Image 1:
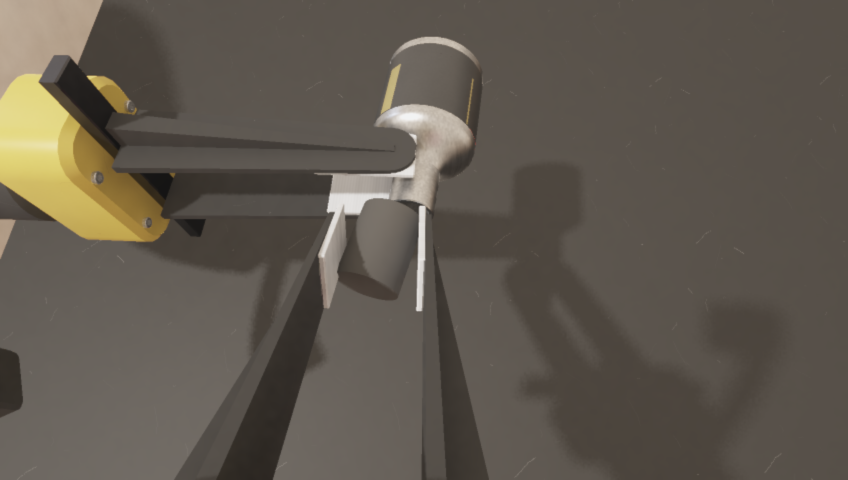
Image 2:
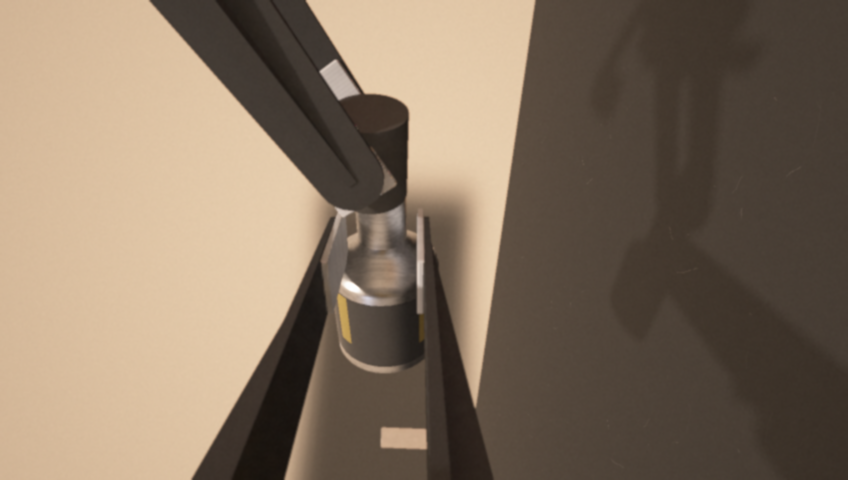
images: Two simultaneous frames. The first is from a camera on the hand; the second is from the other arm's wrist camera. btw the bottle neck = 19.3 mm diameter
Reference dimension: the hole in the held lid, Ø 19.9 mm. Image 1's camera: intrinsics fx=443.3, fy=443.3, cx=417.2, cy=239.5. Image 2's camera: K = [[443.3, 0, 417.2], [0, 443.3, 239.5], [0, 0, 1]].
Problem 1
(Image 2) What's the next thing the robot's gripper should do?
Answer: Swing the held lid's rear end 9° away from the camera, pivoting on its leading end. Move the held lid 3 mm right and 6 mm away from the camera. Then push it straight on.

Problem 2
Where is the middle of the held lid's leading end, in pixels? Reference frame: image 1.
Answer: (393, 215)

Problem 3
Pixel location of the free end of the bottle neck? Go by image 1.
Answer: (409, 212)

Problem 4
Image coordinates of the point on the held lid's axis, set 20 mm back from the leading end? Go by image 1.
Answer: (376, 260)

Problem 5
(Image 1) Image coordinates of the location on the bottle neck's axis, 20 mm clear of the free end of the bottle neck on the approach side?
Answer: (401, 257)

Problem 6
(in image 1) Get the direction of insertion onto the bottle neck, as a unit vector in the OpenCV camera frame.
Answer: [0.15, -0.88, 0.45]

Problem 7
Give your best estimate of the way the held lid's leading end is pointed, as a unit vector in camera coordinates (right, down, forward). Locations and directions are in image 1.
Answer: [0.30, -0.87, 0.40]

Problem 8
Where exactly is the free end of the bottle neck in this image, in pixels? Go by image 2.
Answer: (380, 192)

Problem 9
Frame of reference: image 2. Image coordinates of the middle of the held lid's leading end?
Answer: (372, 192)

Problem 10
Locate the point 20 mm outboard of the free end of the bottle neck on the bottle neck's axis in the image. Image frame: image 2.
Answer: (377, 140)

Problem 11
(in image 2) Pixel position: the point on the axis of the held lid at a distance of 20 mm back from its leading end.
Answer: (370, 143)

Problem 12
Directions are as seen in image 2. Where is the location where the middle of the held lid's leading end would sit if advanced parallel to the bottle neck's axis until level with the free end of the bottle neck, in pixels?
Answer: (373, 200)

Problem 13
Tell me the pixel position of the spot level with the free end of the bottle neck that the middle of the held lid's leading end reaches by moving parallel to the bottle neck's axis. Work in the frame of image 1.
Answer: (394, 208)

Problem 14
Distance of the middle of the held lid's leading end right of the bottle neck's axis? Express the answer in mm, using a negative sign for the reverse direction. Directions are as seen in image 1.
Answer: -6
